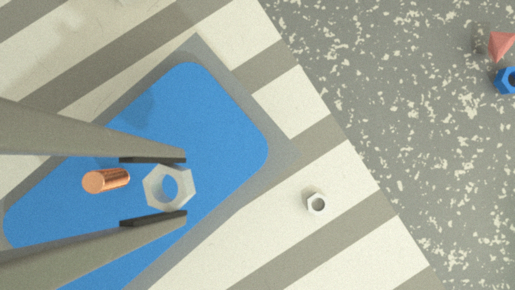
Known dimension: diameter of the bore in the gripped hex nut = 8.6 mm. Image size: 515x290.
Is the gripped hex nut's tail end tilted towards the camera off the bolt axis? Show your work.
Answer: Leading end at (174, 185)
10 mm back along its center line: (159, 190)
If it were straight, that would be at (167, 188)
The difference has a component of 8.4 px away from the camera
At about 3.56 px/mm, that's 8.4 / 3.56 = 2.4 mm
Its tail end leans asin(2.4 / 10) = 14° that way, so its leading end points towards the camera
Final answer: no
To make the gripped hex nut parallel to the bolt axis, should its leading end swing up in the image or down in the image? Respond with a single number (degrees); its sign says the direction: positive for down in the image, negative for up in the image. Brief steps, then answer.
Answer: Leading end at (174, 185)
10 mm back along its center line: (159, 190)
If it were straight, that would be at (167, 188)
The difference has a component of 0.3 px down in the image
At about 3.56 px/mm, that's 0.3 / 3.56 = 0.1 mm
Its tail end leans asin(0.1 / 10) = 1° that way, so its leading end points up in the image
Final answer: +1
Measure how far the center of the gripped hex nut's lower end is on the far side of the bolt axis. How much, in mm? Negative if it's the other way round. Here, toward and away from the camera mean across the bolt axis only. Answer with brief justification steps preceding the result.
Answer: Leading end at (174, 185), bolt at (92, 182)
Gap along the axis ≈ 11.3 mm
Pushed straight on, it lands at (181, 182)
Its miss has a component of 86.9 px towards the camera
Scale that way ≈ 2.97 px/mm
Offset = 86.9 / 2.97 = 29.3 mm
Final answer: -29.3
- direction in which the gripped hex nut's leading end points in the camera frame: [0.22, -0.04, 0.97]
